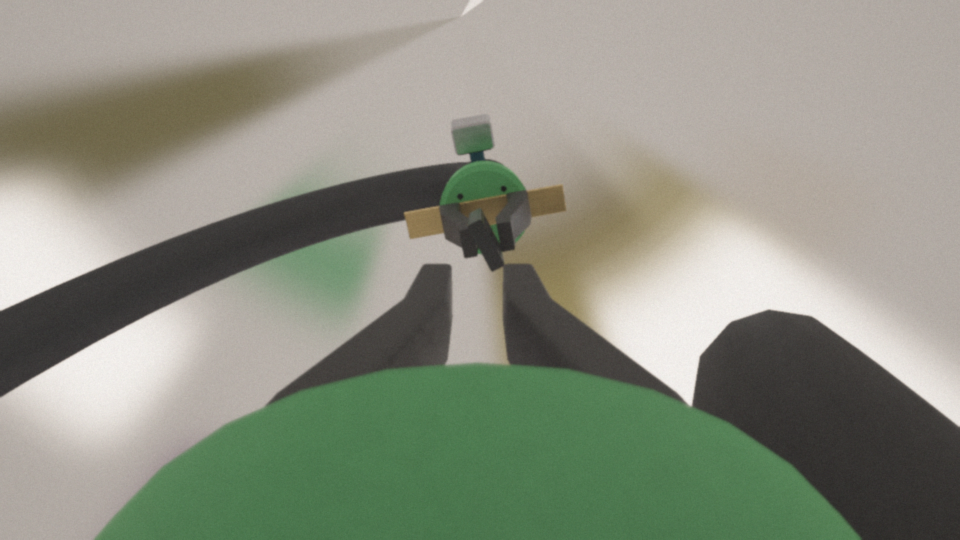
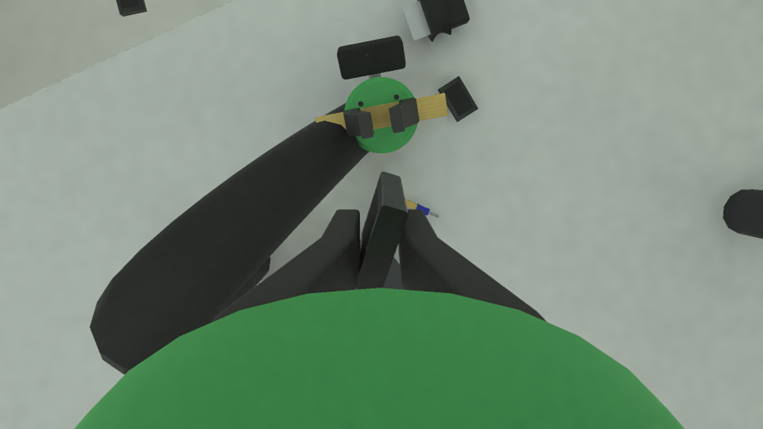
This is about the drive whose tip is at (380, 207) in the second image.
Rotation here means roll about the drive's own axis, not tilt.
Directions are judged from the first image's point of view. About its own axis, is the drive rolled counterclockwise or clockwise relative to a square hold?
Counterclockwise

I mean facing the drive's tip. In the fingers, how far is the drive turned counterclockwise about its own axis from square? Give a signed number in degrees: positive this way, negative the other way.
17
